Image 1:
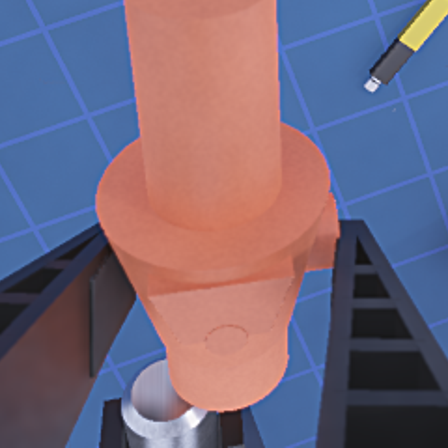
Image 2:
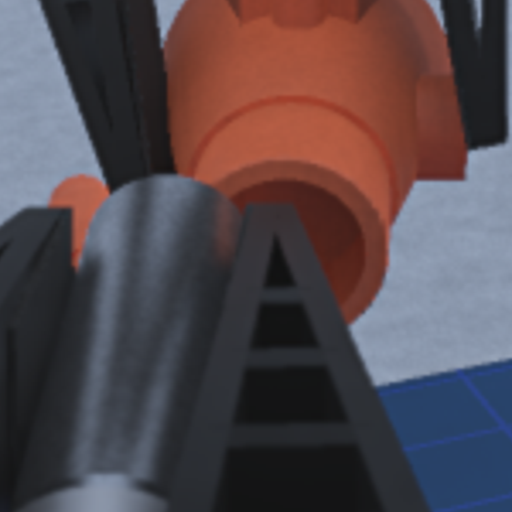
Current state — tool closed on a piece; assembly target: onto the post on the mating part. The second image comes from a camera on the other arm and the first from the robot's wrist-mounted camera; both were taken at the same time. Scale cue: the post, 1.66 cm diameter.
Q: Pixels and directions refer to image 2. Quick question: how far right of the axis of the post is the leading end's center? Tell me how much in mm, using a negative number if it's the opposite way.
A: +12
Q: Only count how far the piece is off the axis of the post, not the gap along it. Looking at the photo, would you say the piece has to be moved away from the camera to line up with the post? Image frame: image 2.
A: No
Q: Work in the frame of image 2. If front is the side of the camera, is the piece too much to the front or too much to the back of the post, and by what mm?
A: Too much to the back, 1 mm.
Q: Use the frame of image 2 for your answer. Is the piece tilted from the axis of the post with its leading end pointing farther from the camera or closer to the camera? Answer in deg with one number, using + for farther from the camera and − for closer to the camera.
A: -5
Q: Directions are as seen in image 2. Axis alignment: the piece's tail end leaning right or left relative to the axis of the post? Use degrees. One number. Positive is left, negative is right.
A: -1
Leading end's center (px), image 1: (229, 360)
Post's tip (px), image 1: (166, 389)
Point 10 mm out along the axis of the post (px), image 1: (161, 357)
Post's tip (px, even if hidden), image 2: (170, 235)
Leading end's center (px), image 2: (284, 254)
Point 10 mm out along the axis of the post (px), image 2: (181, 182)
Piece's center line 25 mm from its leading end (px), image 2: (298, 146)
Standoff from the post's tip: 1 mm
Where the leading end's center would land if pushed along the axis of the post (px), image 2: (283, 260)
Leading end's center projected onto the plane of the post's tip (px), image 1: (229, 363)
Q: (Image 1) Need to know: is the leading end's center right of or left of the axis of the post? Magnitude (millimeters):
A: 12 mm right
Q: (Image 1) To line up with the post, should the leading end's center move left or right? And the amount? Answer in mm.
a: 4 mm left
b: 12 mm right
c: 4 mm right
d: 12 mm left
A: d
